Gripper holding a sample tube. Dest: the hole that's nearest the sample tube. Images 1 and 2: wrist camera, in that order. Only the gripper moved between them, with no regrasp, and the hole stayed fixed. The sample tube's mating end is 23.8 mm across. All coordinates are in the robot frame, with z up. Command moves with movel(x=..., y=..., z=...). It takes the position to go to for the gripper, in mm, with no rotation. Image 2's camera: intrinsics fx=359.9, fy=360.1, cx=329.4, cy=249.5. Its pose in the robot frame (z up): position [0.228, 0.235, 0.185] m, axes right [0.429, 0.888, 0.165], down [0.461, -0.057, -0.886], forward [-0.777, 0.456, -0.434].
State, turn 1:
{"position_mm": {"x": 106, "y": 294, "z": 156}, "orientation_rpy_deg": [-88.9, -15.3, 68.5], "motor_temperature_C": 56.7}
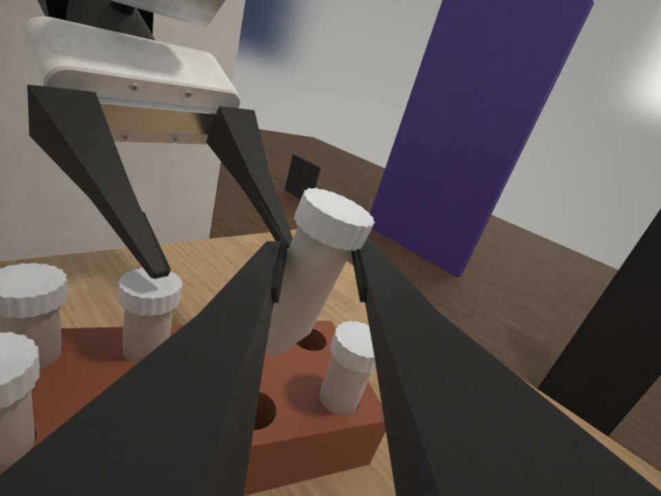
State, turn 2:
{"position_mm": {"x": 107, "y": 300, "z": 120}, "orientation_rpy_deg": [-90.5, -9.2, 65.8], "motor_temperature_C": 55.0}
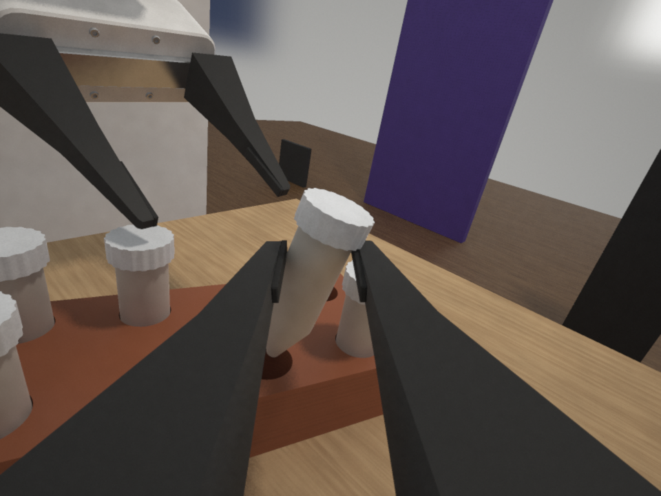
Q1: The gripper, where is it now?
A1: {"x": 107, "y": 300, "z": 120}
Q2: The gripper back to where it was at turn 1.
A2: movel(x=106, y=294, z=156)
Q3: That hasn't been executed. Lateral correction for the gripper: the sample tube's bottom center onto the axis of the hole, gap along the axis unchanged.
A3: movel(x=105, y=298, z=120)
